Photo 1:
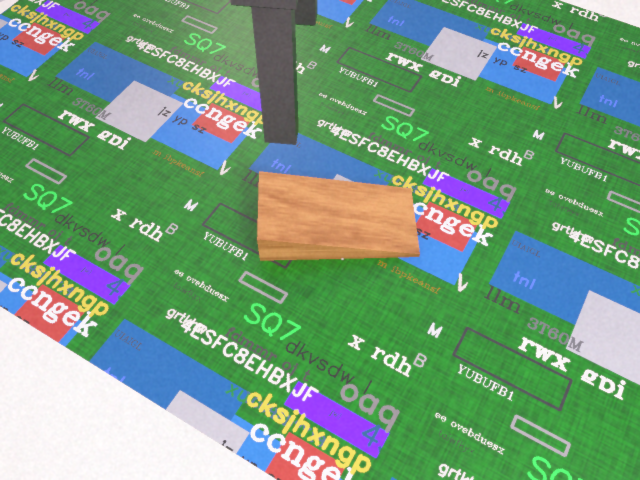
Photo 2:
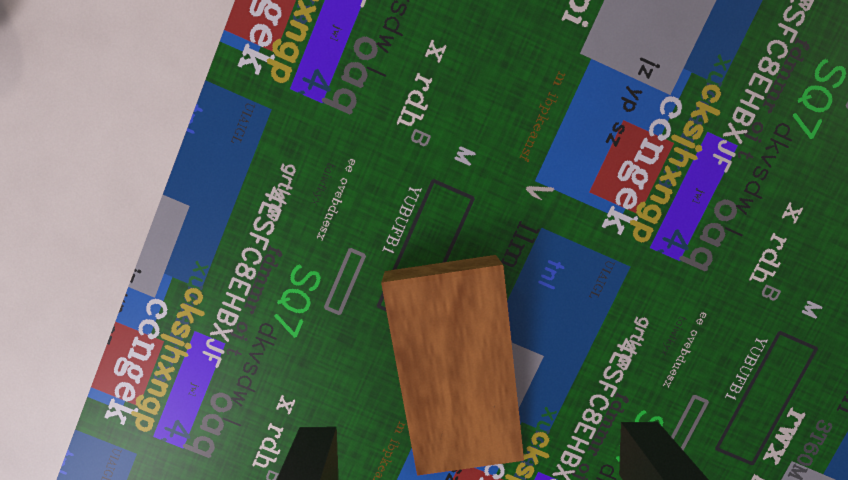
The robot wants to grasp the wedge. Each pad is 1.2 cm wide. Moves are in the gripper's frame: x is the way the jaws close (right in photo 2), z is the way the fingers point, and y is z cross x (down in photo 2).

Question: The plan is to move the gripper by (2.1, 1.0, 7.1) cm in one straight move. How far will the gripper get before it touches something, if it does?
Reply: All the way

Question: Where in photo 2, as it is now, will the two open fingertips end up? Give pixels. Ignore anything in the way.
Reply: (429, 371) and (610, 369)

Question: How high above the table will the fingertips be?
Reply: 3.8 cm

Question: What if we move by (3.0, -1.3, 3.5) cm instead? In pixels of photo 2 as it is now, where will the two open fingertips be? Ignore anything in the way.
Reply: (463, 340) and (687, 336)

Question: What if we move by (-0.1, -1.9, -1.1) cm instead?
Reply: (320, 386) and (631, 381)

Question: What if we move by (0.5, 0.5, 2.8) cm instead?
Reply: (372, 416) and (602, 412)

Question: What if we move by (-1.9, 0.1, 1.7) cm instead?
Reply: (271, 421) and (517, 417)

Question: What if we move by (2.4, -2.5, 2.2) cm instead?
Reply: (440, 312) and (685, 308)

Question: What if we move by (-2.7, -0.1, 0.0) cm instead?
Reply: (216, 447) and (495, 442)

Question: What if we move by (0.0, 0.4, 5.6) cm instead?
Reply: (363, 374) and (559, 371)
